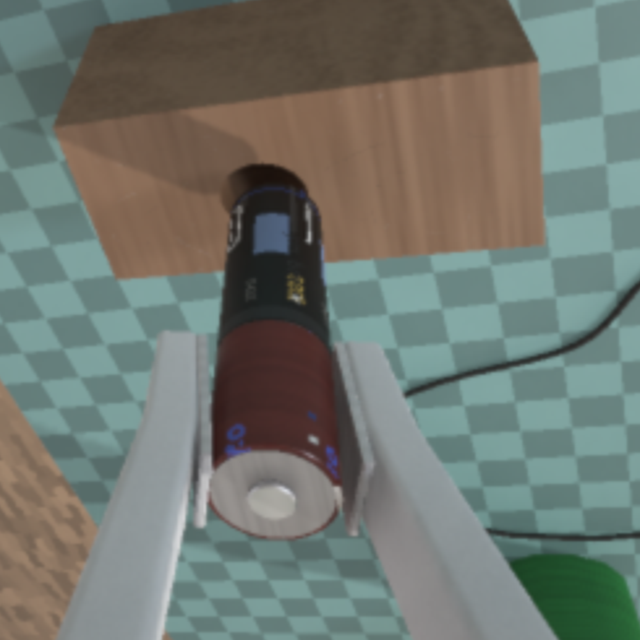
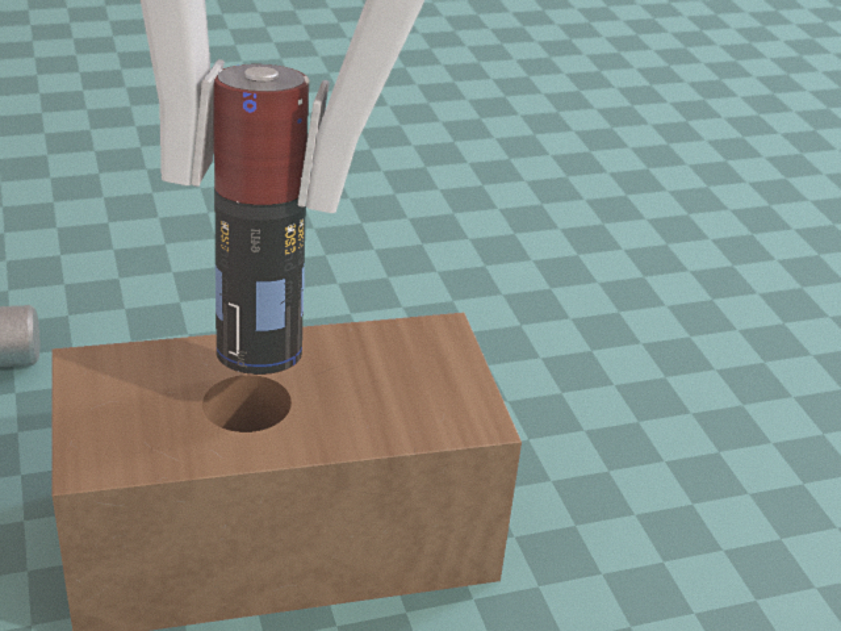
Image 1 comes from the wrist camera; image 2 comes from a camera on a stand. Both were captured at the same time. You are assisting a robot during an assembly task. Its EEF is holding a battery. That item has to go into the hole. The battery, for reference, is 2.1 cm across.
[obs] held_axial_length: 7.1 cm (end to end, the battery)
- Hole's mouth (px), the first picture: [264, 197]
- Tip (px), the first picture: [275, 220]
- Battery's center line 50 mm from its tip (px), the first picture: [273, 390]
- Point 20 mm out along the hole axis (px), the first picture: [261, 257]
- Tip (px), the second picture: [259, 353]
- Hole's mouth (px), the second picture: [247, 402]
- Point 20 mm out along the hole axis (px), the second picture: [245, 339]
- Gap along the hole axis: 1.23 cm
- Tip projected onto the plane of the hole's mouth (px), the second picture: [259, 392]
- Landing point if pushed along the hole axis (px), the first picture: [275, 184]
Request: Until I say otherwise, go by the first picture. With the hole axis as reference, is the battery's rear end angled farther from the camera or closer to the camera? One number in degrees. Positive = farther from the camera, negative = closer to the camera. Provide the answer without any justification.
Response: -8.2
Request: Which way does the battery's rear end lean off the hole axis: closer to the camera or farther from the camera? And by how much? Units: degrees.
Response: Closer, 8.2°
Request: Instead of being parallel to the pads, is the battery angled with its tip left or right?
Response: Right
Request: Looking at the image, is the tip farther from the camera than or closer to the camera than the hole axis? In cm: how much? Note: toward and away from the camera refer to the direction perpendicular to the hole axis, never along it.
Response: Closer, 0.43 cm
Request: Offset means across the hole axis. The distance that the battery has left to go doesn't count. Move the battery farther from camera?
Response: Yes
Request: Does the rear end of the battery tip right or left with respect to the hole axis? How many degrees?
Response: Right, 0.3°
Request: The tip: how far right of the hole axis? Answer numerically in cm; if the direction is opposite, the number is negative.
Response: 0.28
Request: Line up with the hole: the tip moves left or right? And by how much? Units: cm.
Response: Left, 0.28 cm
